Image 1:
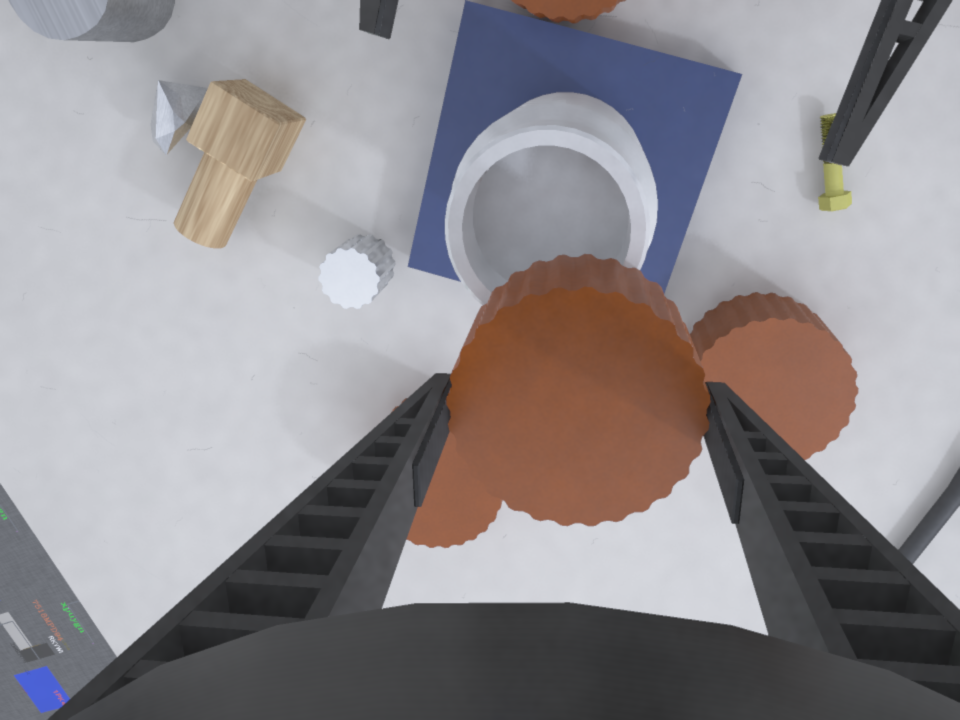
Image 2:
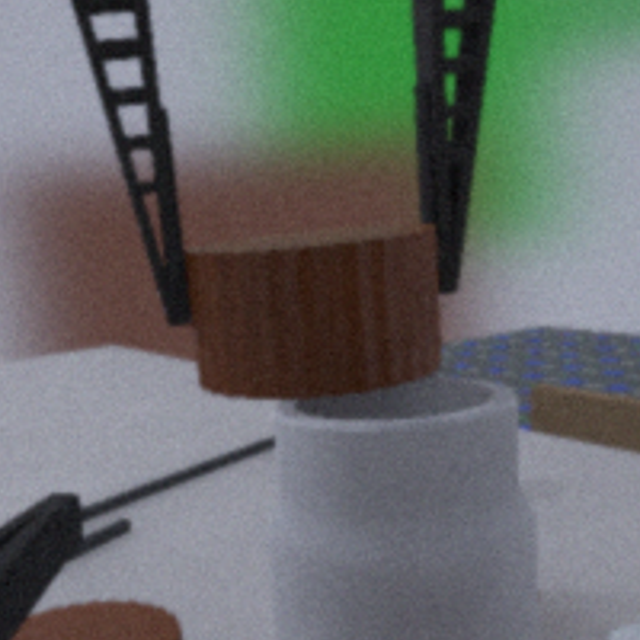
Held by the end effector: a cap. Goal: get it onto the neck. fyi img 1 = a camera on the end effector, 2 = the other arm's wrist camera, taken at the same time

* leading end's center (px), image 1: [577, 363]
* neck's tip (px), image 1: [545, 232]
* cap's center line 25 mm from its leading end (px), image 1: [575, 411]
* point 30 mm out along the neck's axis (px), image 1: [533, 270]
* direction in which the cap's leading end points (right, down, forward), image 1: [0.13, -0.34, 0.93]
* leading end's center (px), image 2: [319, 372]
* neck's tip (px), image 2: [392, 398]
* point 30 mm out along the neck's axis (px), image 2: [383, 217]
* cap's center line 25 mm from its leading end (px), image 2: [308, 242]
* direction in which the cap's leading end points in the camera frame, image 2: [0.10, 0.95, 0.28]
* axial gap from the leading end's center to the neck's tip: 1.0 mm
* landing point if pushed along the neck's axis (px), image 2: [319, 377]
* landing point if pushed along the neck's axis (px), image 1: [577, 362]

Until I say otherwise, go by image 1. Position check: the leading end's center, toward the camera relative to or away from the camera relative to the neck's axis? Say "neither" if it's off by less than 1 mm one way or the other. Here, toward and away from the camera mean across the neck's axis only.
away

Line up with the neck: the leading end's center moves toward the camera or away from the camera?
toward
